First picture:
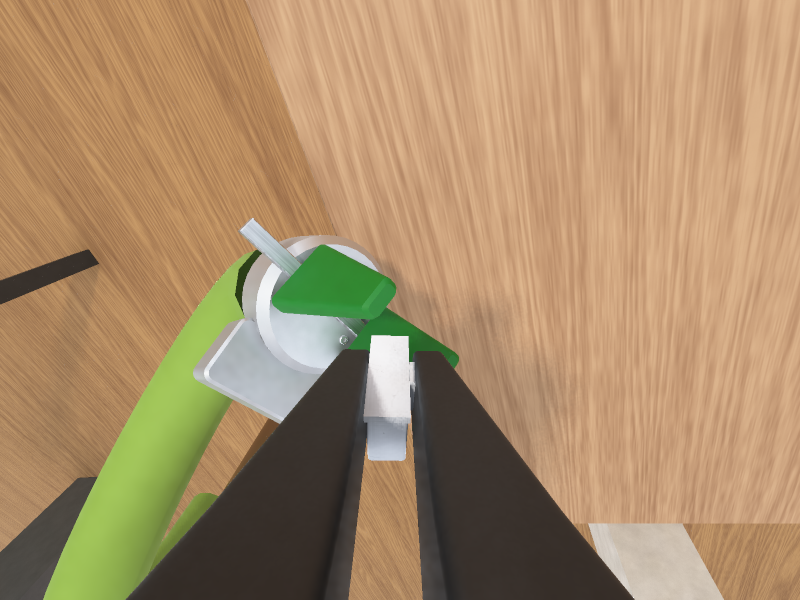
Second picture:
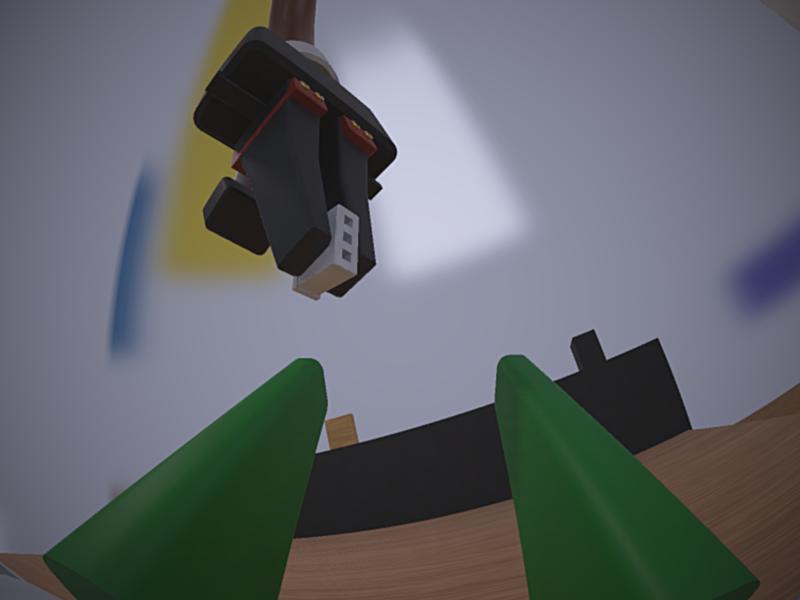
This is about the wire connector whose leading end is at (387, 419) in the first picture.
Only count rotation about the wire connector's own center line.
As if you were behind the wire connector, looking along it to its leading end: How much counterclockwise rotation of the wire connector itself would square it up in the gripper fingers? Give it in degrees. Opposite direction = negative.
0
